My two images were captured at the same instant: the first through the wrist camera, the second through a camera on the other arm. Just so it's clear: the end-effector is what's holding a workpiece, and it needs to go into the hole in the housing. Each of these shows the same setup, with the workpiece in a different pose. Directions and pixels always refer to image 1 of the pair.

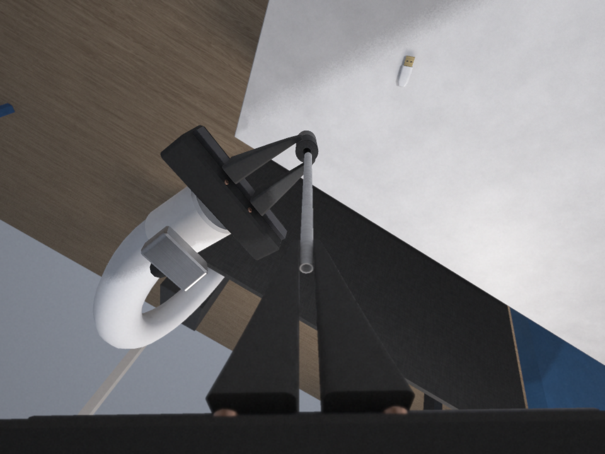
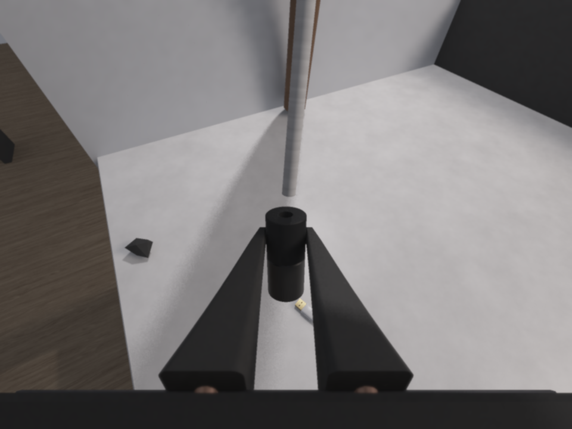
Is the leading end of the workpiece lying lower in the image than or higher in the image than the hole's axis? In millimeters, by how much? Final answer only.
0.9 mm lower
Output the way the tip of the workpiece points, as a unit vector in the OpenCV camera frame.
[0.02, -0.58, 0.82]
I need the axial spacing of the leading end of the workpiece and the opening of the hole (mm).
10.4

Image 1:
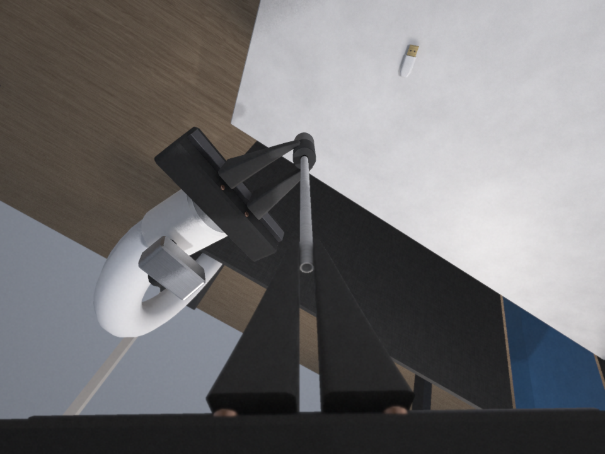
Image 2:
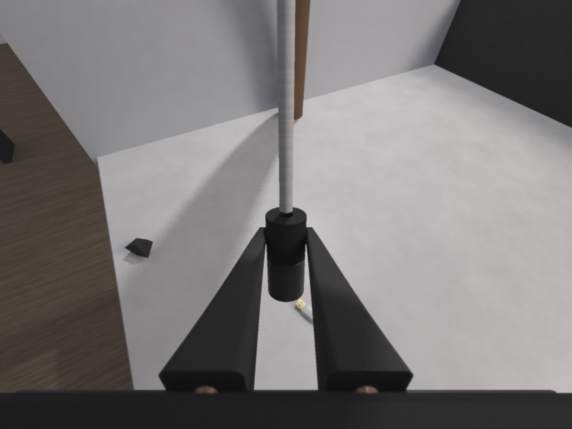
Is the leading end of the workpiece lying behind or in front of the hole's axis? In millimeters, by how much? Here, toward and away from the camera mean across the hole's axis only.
0.0 mm
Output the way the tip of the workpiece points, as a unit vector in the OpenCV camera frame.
[0.00, -0.55, 0.83]
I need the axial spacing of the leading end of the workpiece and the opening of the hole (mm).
2.3

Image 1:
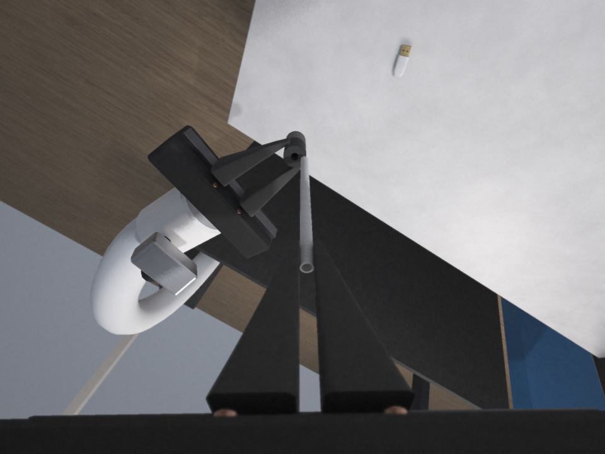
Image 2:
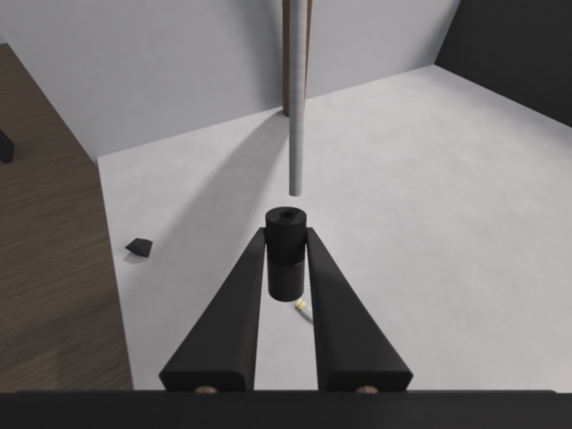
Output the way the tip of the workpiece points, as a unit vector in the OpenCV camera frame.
[0.00, -0.55, 0.83]
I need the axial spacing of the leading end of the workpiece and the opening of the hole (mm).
7.7

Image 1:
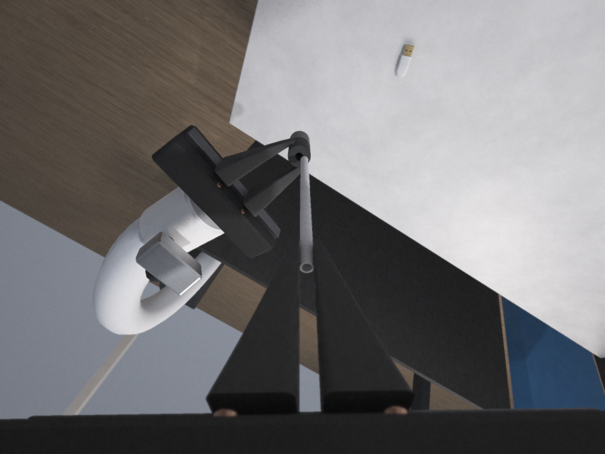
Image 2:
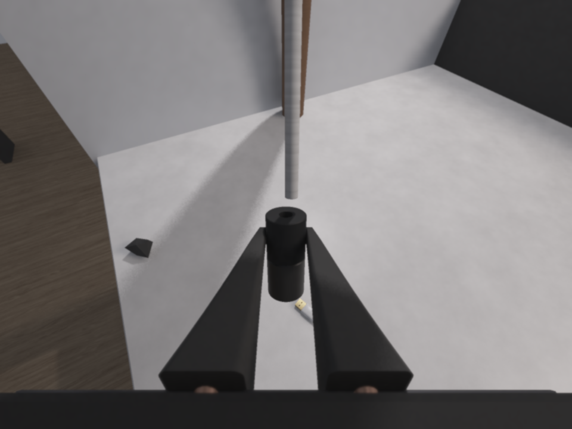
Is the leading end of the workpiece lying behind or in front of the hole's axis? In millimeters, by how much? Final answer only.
0.2 mm behind
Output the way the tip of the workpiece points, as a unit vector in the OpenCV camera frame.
[0.00, -0.55, 0.83]
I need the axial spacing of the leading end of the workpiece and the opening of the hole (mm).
7.5

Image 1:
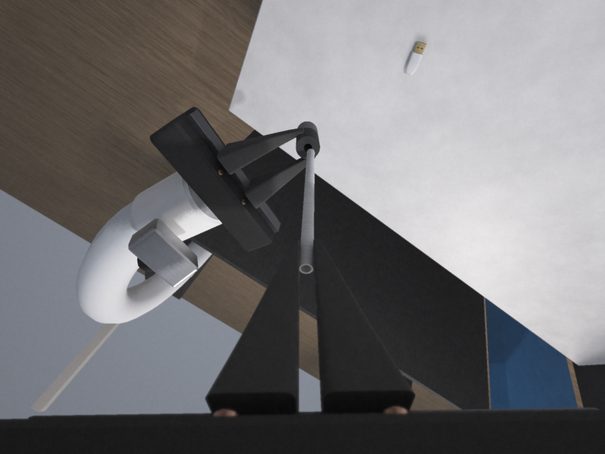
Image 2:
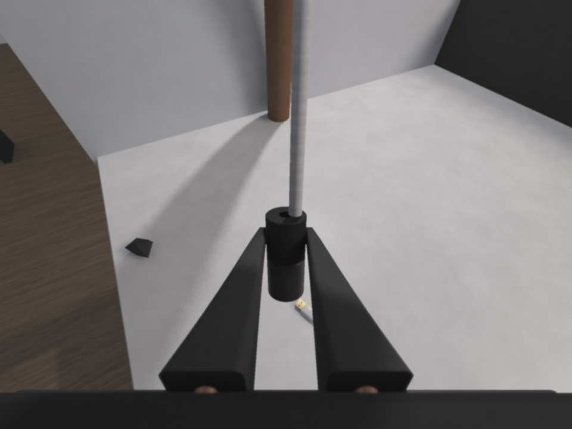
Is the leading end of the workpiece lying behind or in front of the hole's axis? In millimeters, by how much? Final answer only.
3.8 mm behind
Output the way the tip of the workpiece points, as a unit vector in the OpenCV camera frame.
[0.04, -0.60, 0.80]
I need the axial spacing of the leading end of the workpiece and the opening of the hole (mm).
0.3
